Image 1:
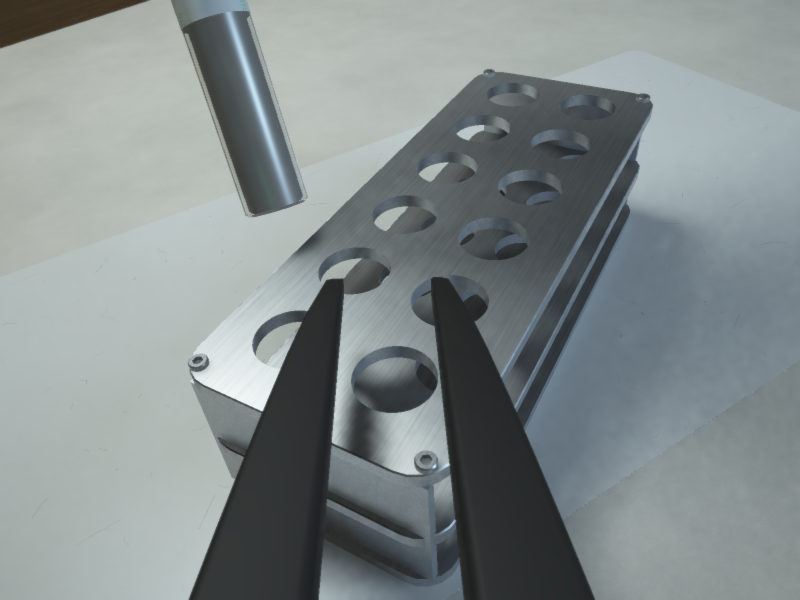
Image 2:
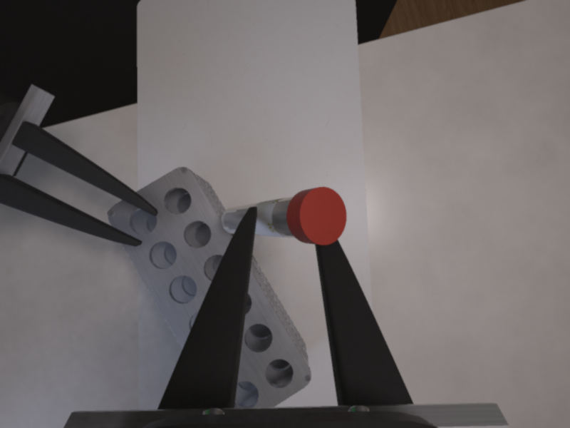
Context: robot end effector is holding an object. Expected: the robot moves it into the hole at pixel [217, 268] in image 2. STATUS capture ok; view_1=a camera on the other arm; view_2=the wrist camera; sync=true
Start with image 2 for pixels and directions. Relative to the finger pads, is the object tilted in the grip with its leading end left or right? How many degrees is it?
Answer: left, 29°
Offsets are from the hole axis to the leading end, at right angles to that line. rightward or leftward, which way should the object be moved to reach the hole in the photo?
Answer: leftward
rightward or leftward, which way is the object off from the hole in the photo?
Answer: rightward
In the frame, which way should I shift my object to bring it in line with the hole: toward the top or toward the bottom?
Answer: bottom
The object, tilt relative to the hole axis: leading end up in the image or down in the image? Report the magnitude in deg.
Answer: up, 2°
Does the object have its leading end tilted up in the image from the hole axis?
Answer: yes
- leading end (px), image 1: (277, 208)
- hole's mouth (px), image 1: (404, 213)
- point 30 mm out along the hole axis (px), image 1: (399, 136)
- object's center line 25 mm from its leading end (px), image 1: (253, 134)
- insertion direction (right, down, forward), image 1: [0.06, 0.73, 0.68]
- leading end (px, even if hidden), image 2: (234, 220)
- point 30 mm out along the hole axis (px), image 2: (208, 273)
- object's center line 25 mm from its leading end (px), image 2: (245, 219)
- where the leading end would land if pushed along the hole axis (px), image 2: (236, 220)
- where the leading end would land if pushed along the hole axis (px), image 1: (283, 231)
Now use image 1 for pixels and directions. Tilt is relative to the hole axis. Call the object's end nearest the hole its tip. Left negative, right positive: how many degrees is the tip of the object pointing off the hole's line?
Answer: 9°
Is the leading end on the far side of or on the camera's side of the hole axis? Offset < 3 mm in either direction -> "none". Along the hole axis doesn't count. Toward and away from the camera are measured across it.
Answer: none
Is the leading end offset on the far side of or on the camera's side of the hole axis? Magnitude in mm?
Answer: camera's side, 0.4 mm
